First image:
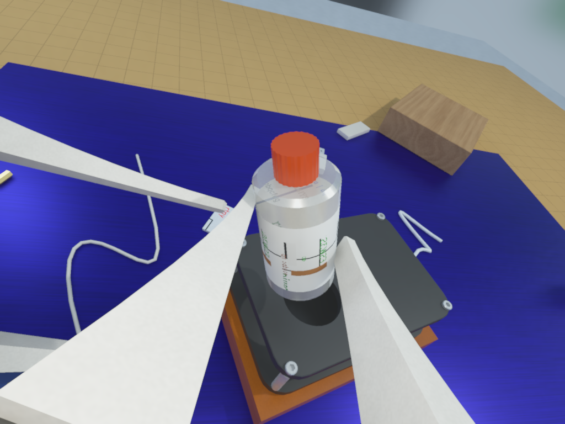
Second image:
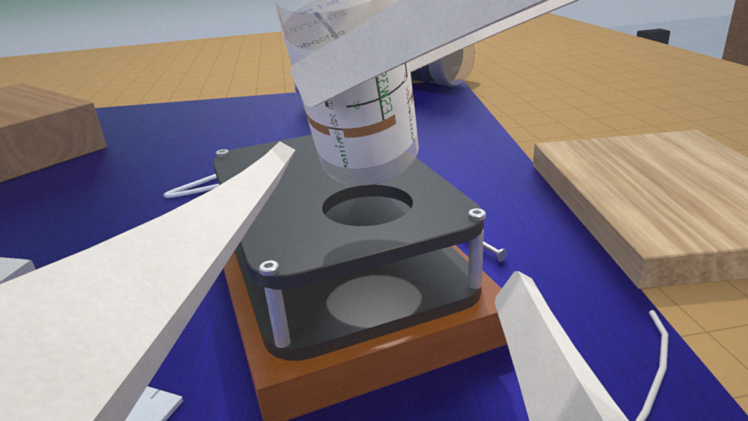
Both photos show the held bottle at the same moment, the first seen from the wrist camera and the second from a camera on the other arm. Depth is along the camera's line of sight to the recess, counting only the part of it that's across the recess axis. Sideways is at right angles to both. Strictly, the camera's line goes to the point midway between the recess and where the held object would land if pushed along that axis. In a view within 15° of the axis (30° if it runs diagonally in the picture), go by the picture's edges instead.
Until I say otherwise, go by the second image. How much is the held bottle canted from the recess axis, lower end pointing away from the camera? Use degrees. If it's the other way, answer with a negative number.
17.9

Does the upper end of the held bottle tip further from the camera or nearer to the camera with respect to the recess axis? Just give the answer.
Nearer

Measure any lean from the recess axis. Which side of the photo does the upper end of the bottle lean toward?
The left.

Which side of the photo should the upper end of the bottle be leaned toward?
The right.

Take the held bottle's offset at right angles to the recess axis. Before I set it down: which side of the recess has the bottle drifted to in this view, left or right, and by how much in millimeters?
Right, 2.0 millimeters

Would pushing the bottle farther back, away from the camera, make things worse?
No

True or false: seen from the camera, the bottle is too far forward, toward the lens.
True
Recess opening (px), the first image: [312, 296]
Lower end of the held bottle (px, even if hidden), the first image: [300, 273]
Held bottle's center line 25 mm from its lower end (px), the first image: [298, 237]
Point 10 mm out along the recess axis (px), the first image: [318, 287]
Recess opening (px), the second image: [367, 203]
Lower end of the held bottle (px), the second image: [369, 155]
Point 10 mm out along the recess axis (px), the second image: [365, 179]
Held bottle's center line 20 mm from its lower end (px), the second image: [359, 104]
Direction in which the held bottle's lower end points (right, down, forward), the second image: [0.15, 0.69, 0.71]
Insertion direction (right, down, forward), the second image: [0.06, 0.89, 0.46]
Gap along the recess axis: 24.9 mm
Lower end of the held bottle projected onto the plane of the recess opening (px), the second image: [374, 223]
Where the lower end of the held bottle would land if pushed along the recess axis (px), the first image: [286, 298]

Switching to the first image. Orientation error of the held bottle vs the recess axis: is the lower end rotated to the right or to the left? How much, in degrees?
18.0° right
